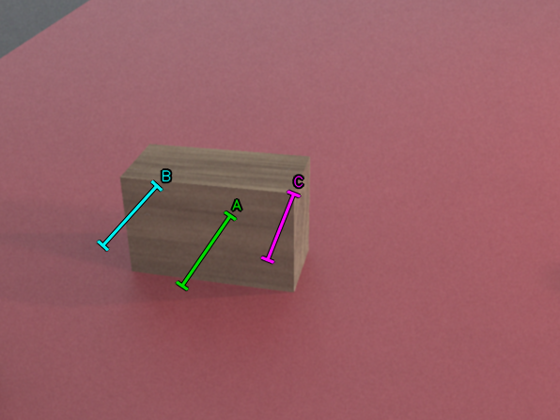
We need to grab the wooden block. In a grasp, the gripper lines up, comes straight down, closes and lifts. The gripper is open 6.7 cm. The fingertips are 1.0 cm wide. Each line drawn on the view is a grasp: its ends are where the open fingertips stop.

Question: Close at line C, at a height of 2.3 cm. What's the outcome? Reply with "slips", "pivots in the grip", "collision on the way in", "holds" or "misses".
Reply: holds
